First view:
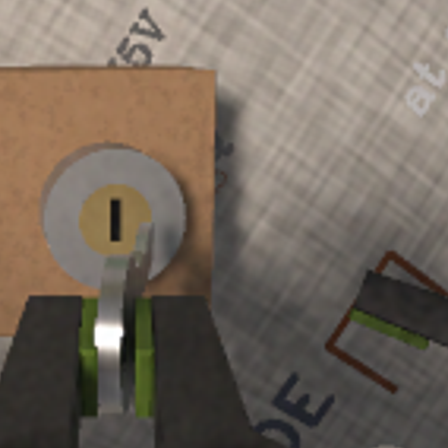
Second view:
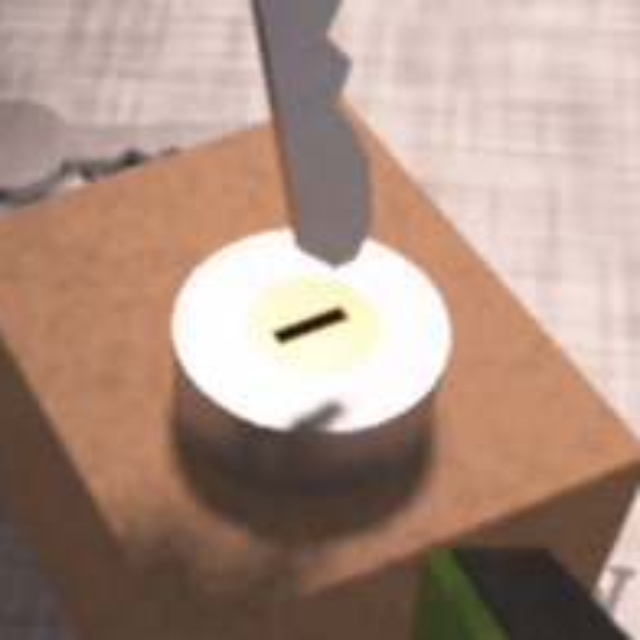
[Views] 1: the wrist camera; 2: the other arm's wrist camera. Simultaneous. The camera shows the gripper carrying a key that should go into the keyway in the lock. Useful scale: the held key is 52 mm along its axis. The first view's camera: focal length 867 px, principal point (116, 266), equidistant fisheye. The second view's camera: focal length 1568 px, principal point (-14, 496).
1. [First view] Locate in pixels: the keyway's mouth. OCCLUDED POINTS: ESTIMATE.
(115, 220)

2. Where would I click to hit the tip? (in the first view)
(148, 234)

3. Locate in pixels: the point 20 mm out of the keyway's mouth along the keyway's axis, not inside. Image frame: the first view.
(137, 245)

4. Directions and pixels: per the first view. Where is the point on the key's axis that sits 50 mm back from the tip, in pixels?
(109, 363)

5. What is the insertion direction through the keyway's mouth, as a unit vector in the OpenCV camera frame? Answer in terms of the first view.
[-0.18, -0.25, 0.95]

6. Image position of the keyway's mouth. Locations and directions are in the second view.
(310, 325)

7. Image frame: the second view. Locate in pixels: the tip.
(340, 261)

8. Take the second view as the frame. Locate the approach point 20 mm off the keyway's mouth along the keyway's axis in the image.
(330, 173)

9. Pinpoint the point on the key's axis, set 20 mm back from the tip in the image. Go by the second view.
(309, 61)

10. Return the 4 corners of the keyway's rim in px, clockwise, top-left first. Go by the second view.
(268, 331), (340, 304), (352, 319), (279, 347)

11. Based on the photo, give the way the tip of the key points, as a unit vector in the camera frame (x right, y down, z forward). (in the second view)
[0.27, 0.74, 0.61]

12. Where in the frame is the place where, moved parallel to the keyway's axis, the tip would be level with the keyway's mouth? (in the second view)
(327, 350)

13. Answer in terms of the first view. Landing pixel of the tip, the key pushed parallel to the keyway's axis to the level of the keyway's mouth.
(134, 220)

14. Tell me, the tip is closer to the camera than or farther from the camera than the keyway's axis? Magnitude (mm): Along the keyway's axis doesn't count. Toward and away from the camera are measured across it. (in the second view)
Closer, 3 mm

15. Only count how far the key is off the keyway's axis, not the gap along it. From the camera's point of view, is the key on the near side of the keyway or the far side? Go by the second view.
The near side.

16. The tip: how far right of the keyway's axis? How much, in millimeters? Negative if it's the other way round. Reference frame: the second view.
2

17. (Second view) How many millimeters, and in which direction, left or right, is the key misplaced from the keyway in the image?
2 mm, right

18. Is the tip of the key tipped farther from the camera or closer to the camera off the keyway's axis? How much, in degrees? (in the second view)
Closer, 11°

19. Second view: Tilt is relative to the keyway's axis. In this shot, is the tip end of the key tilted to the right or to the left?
It's tilted to the right.

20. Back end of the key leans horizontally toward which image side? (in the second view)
Left

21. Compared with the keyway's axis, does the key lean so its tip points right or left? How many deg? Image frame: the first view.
Right, 17°

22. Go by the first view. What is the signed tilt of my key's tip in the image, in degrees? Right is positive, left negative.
17°

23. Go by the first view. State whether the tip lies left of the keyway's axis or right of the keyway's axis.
Right

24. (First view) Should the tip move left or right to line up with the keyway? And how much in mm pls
Left, 4 mm
